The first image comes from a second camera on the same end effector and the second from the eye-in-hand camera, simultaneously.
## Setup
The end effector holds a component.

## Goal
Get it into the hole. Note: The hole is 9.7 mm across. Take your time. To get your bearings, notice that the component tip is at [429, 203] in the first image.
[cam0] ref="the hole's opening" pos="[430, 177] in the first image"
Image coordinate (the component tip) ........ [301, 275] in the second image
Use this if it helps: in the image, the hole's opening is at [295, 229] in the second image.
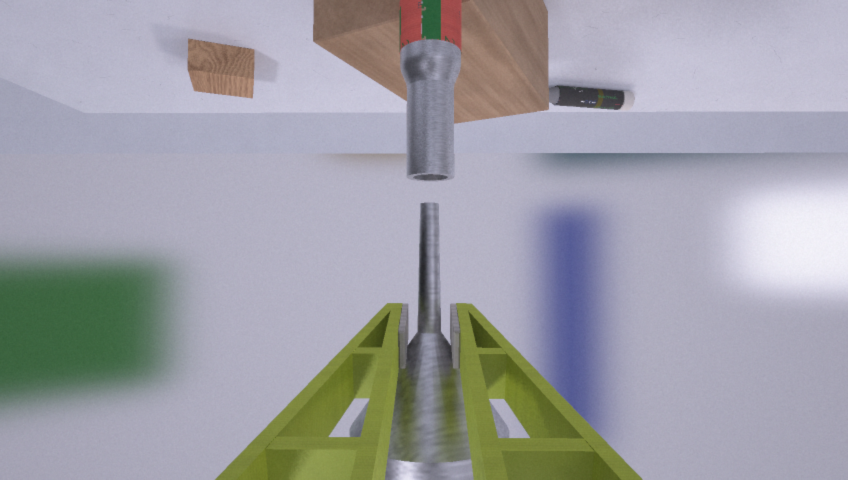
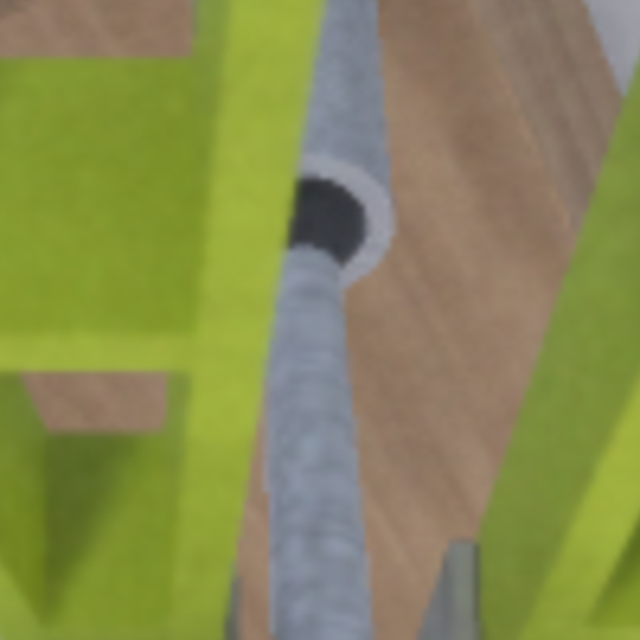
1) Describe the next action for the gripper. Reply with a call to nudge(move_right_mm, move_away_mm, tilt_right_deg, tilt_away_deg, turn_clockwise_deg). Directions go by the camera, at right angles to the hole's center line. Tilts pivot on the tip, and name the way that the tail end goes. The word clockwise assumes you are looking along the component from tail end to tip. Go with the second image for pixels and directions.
nudge(-0.2, 3.6, 0, 0, 0)

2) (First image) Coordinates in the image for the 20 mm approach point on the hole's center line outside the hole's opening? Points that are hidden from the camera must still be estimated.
[430, 249]

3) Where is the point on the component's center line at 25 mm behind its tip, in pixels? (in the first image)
[429, 296]

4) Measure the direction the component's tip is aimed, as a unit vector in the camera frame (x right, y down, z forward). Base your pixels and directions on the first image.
[0.00, -1.00, 0.04]

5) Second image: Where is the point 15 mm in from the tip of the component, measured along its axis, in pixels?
[311, 452]

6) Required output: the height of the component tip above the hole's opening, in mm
7.8

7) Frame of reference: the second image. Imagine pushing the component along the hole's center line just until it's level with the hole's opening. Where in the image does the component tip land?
[296, 189]

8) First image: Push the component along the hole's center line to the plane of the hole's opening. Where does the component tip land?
[429, 175]
